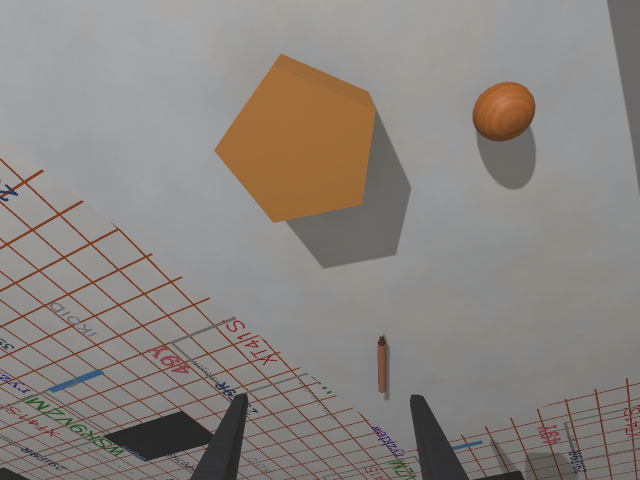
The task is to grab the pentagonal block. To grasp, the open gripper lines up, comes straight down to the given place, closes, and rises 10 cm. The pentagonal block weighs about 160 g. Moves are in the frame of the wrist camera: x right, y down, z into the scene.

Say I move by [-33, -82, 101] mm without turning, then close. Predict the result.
A finger hits the pentagonal block on the way in.

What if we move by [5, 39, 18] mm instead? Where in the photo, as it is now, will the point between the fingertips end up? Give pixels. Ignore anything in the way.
[341, 478]

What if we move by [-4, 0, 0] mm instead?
[316, 397]

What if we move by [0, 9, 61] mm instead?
[325, 363]

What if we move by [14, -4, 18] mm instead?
[362, 366]
